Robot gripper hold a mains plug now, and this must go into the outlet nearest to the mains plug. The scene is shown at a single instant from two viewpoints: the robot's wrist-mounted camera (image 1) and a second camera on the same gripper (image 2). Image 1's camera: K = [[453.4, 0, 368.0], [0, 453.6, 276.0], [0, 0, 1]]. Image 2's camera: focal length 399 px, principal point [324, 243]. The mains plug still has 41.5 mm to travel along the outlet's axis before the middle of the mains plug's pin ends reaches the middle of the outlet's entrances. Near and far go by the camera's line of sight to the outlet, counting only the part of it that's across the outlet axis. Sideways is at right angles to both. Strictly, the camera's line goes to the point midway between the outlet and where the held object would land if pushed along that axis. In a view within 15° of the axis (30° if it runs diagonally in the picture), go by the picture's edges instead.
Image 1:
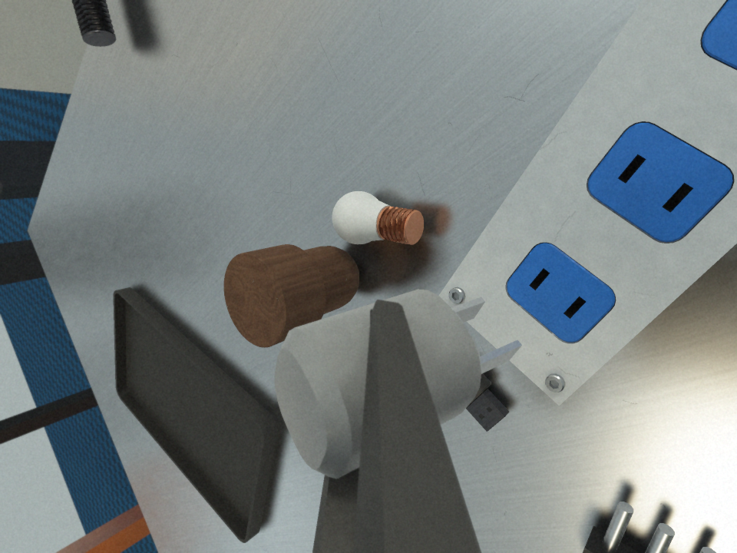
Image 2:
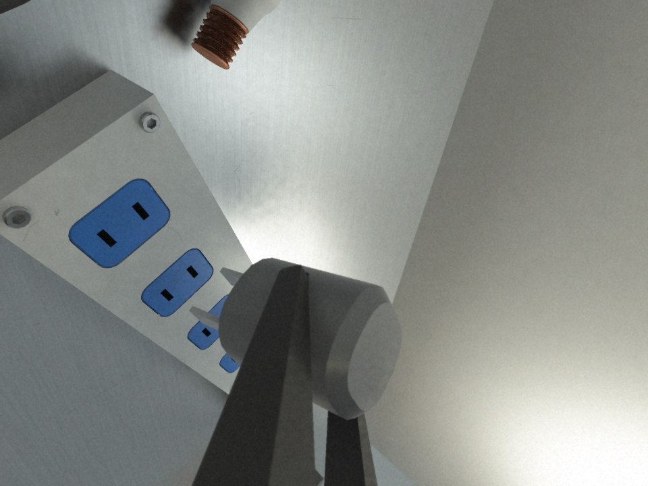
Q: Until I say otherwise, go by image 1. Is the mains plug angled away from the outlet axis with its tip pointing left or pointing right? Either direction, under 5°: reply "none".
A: Right

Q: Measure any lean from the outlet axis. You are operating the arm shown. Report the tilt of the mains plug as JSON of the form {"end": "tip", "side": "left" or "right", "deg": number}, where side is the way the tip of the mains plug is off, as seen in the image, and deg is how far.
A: {"end": "tip", "side": "right", "deg": 18}

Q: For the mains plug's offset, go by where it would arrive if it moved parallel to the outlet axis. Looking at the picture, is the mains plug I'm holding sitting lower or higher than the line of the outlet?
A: higher

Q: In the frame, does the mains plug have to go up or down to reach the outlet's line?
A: It has to go down in the frame.

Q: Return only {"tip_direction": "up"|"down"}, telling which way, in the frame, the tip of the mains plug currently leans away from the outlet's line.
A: {"tip_direction": "up"}

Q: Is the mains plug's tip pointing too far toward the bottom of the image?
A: No
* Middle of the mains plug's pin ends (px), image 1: [496, 328]
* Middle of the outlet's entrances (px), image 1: [556, 293]
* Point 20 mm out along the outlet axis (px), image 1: [533, 311]
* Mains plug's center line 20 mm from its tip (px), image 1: [428, 355]
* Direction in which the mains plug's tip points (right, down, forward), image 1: [0.84, -0.23, 0.50]
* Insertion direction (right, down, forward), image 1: [0.62, -0.21, 0.75]
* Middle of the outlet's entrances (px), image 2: [124, 224]
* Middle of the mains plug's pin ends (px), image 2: [211, 294]
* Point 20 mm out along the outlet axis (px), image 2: [159, 257]
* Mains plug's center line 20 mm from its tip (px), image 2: [267, 315]
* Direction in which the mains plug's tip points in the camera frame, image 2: [-0.81, -0.17, 0.56]
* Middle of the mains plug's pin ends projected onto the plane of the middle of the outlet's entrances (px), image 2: [131, 222]
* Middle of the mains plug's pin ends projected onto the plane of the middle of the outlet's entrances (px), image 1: [553, 286]

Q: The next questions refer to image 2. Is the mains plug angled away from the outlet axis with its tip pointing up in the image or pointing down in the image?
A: Down

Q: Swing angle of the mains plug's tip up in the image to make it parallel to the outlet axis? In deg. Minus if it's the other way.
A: 14
